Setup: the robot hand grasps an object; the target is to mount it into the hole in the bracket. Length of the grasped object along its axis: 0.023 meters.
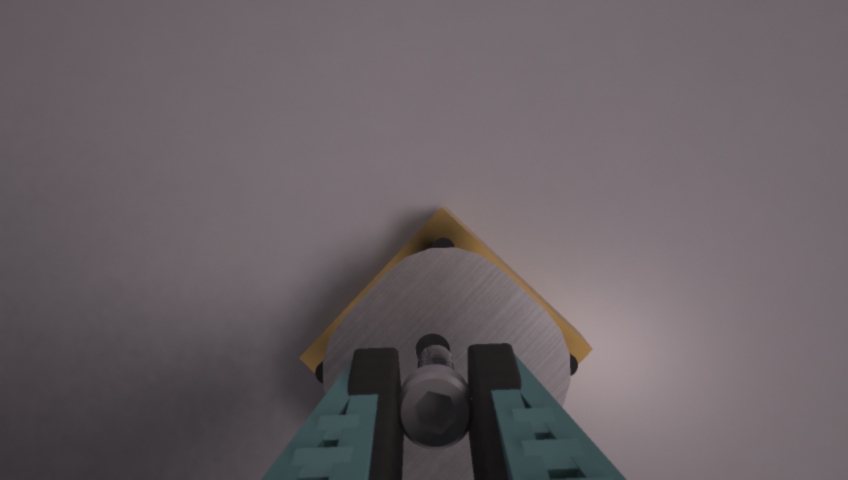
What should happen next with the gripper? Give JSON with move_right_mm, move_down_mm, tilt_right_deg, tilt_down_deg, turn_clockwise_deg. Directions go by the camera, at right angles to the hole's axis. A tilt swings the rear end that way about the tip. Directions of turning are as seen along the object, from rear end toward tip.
{"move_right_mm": -0.8, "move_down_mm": 2.6, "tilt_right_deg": 0, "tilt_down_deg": 0, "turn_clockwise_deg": 0}
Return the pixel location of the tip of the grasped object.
[435, 361]
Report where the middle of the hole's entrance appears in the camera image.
[432, 351]
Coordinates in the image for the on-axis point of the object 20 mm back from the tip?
[435, 403]
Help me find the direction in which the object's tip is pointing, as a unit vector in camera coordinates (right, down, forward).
[0.03, 0.01, 1.00]
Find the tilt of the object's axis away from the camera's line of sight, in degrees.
15 degrees
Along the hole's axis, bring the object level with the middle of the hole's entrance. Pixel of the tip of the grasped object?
[436, 338]
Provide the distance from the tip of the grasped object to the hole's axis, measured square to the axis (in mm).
3 mm
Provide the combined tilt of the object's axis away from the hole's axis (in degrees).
0 degrees
